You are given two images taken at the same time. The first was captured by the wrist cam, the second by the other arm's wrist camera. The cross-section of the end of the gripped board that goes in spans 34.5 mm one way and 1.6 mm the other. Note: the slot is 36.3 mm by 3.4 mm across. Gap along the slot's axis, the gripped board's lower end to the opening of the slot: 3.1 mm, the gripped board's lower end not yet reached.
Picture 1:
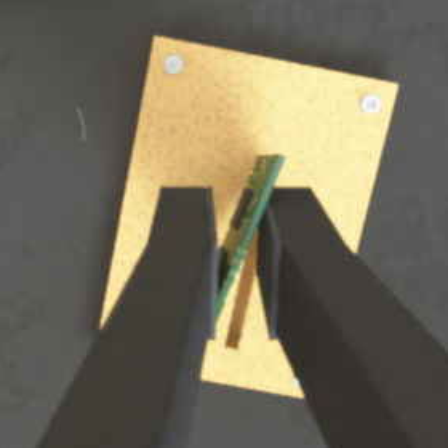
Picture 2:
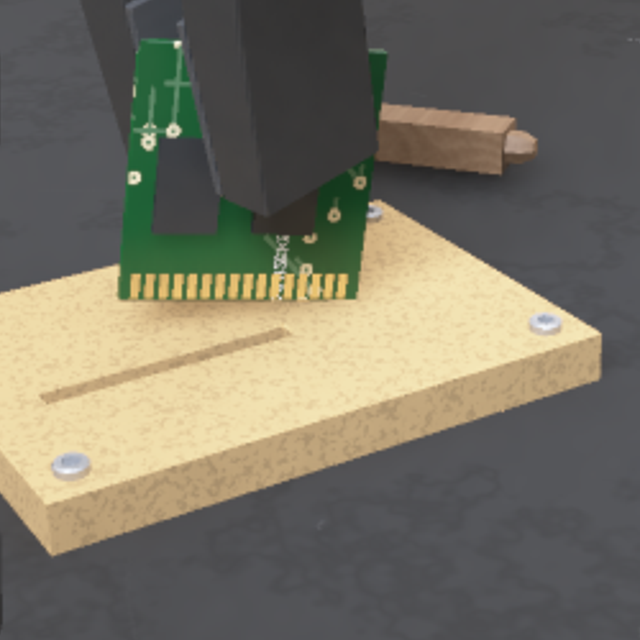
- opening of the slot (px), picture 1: (246, 280)
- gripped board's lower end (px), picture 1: (232, 224)
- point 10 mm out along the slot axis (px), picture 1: (250, 294)
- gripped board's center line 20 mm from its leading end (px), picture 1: (240, 232)
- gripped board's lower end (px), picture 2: (239, 299)
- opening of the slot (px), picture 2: (170, 362)
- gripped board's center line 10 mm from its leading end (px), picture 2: (246, 230)
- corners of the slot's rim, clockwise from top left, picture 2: (38, 392), (283, 324), (295, 333), (48, 402)
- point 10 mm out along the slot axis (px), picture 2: (166, 294)
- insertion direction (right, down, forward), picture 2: [0.02, 0.90, 0.43]
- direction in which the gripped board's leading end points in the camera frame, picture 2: [-0.12, 0.94, 0.32]
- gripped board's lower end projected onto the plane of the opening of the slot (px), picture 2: (240, 318)
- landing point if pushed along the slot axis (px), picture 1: (231, 220)
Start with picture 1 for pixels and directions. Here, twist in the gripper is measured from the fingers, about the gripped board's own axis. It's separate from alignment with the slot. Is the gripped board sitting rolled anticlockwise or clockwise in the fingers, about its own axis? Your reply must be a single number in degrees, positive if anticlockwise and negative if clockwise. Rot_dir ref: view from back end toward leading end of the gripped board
-22
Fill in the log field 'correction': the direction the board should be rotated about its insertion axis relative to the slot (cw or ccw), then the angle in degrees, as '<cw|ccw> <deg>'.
ccw 11
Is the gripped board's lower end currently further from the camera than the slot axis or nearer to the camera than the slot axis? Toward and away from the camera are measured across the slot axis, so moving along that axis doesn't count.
nearer
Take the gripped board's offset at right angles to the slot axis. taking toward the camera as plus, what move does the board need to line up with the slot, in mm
-15.4 mm
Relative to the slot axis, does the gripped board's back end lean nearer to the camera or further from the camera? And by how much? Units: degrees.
10° nearer
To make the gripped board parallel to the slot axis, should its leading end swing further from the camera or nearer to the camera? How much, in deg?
10° nearer
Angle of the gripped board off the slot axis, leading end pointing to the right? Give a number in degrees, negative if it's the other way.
-3
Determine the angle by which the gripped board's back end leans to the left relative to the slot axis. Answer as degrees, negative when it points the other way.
-3
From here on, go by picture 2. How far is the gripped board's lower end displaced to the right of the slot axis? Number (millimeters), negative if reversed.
9.8
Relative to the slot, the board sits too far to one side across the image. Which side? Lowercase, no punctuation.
right
